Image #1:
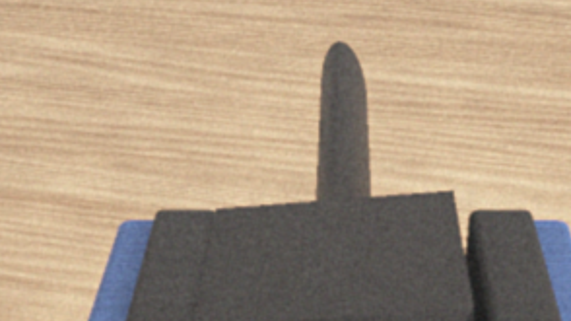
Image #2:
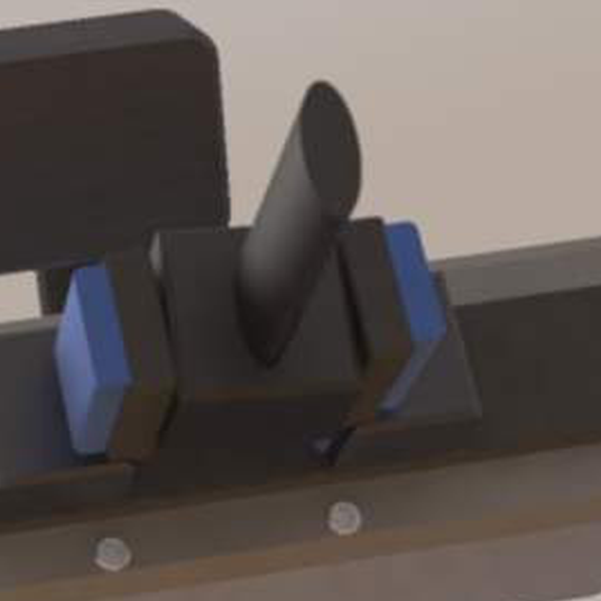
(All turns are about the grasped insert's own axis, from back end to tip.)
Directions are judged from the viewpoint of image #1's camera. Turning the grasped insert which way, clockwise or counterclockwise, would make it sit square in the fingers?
clockwise

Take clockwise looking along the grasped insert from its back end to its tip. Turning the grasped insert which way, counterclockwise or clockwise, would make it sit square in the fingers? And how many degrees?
clockwise, 5.0°

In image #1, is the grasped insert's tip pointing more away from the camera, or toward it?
away
